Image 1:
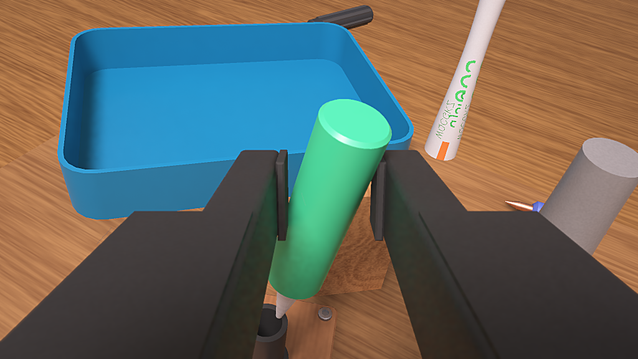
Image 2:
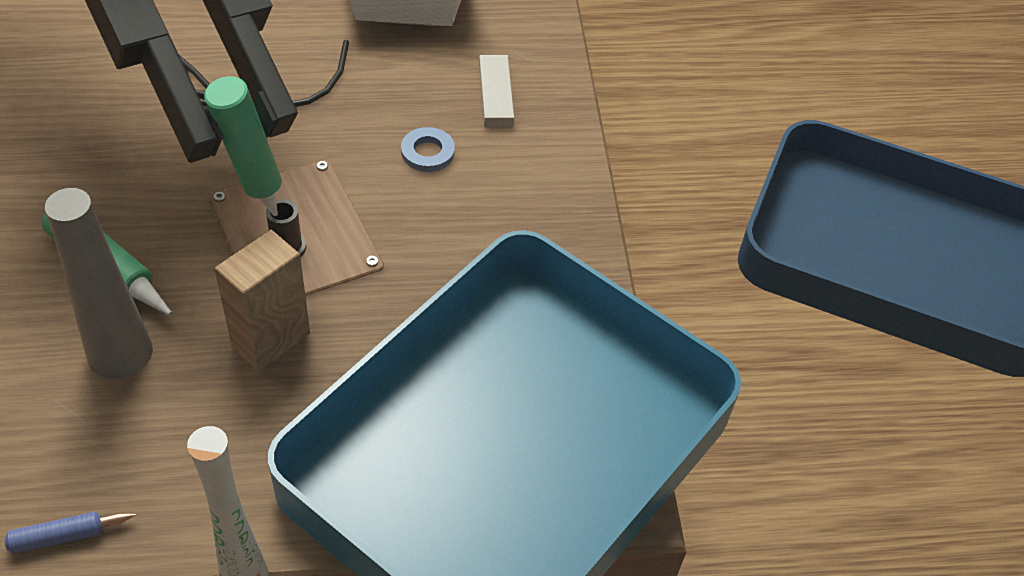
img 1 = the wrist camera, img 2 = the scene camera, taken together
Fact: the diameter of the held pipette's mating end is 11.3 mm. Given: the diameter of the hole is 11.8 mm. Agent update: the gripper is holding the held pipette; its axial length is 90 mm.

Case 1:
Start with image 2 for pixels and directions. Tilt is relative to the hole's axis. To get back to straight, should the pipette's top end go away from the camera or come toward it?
Away
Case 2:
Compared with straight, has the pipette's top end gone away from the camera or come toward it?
Toward
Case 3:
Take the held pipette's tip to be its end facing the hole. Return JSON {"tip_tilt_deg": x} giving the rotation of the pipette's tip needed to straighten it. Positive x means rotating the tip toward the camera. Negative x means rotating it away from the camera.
{"tip_tilt_deg": 3}
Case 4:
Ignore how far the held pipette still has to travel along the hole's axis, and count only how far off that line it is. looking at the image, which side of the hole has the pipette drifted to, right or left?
left
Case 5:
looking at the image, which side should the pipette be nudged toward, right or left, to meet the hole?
right
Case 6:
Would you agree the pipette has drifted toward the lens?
Yes
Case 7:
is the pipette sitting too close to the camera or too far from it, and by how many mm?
too close to the camera, 3 mm
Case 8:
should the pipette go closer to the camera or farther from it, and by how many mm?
farther from the camera, 3 mm
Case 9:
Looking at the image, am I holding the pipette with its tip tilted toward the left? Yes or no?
No
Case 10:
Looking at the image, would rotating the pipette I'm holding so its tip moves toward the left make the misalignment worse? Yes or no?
No
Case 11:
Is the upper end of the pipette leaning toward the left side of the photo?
Yes
